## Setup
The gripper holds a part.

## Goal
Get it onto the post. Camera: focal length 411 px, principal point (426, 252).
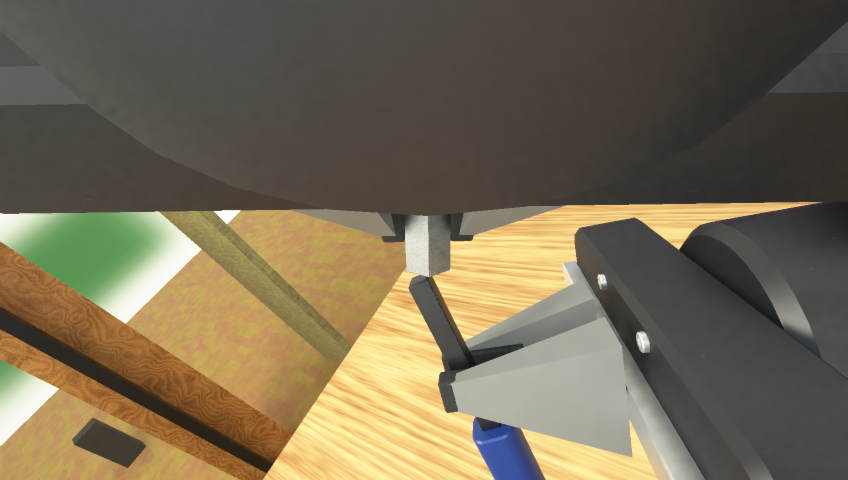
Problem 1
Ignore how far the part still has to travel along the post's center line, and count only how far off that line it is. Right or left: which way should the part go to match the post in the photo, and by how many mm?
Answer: Left, 4.1 mm
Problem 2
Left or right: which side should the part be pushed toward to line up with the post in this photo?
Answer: left
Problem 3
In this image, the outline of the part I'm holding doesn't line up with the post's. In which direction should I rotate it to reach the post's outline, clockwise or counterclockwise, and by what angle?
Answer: Clockwise, 7°.
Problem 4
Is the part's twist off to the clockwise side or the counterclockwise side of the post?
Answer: counterclockwise
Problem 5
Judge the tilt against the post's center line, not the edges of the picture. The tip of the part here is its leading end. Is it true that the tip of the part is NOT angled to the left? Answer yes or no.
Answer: no
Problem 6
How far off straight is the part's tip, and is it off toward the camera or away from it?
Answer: 15°, away from the camera
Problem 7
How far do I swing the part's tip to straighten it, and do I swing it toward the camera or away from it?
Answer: 15°, toward the camera
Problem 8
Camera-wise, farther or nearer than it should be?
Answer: Nearer
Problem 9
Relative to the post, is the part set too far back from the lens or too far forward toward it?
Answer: Too far forward toward the lens, 2.1 mm.
